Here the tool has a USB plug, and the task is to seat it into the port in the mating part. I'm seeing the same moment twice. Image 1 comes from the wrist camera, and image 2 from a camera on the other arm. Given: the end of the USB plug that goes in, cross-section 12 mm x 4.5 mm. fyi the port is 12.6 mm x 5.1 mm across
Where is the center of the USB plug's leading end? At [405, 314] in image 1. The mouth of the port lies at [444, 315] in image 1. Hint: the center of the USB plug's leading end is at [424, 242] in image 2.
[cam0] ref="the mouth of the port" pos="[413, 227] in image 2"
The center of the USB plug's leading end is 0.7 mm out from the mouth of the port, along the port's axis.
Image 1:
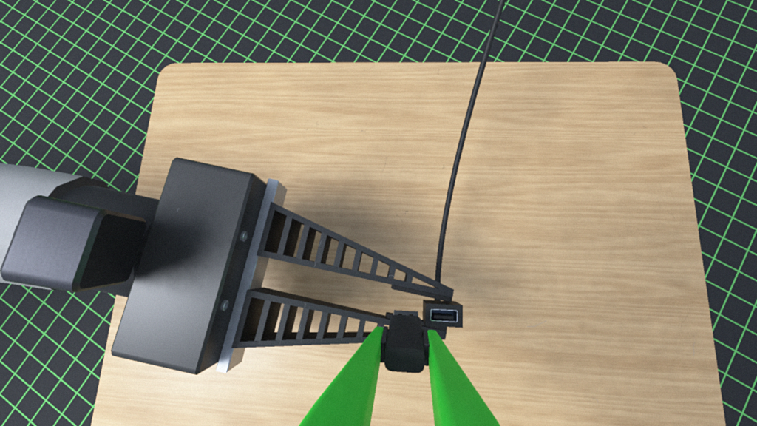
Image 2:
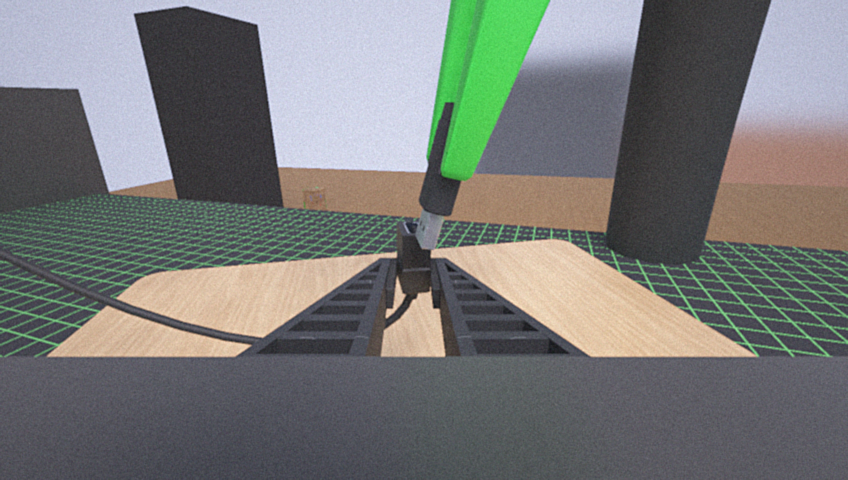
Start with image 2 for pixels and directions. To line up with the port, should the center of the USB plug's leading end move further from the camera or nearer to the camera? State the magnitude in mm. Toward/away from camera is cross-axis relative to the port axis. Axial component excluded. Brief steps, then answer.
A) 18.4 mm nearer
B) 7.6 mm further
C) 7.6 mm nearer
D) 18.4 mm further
Tip at [424, 242], port at [413, 227]
Gap along the axis ≈ 0.7 mm
Pushed straight in, it lands at [424, 244]
Its miss has a component of 16.9 px nearer to the camera
Scale that way ≈ 0.92 px/mm
Offset = 16.9 / 0.92 = 18.4 mm
Final answer: D
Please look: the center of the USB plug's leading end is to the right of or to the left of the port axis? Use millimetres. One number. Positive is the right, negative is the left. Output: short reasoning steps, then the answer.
Tip at [424, 242], port at [413, 227]
Gap along the axis ≈ 0.7 mm
Pushed straight in, it lands at [424, 244]
Its miss has a component of 11.4 px to the right
Scale that way ≈ 2.79 px/mm
Offset = 11.4 / 2.79 = 4.1 mm
Final answer: 4.1
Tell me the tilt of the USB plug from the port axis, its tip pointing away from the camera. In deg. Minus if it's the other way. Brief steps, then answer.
If it were straight, the USB plug would be seen about 70° from end-on
It's seen about 72° from end-on
Its tail end leans 72 - 70 = 2° further from the camera, so its tip points nearer to the camera
Final answer: -2
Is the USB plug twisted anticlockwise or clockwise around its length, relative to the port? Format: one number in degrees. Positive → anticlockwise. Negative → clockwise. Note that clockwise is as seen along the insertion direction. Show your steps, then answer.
Across its tip, its midline runs from [417, 241] to [430, 244]
Matched to the port, that would run from [417, 241] to [430, 244]
So it's rolled about 0°
Final answer: 0
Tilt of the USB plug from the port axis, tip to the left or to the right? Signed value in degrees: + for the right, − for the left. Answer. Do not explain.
-14
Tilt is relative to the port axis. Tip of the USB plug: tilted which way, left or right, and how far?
14° to the left
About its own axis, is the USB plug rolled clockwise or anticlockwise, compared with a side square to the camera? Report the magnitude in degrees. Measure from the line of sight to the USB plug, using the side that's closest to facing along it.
16 degrees anticlockwise
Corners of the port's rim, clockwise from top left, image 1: [431, 309], [457, 310], [456, 321], [431, 320]
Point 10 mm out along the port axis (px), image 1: [446, 318]
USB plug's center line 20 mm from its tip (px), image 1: [405, 331]
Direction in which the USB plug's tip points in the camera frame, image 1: [0.10, -0.08, 0.99]
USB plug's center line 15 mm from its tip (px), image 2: [436, 200]
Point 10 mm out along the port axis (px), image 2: [413, 202]
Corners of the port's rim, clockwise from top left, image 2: [404, 222], [416, 222], [422, 232], [409, 233]
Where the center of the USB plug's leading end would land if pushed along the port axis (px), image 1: [405, 314]
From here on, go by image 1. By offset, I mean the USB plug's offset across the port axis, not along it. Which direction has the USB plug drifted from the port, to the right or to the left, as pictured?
It has drifted to the left.
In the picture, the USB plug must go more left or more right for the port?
More right
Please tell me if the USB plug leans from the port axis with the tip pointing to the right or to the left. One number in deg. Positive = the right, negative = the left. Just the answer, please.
1
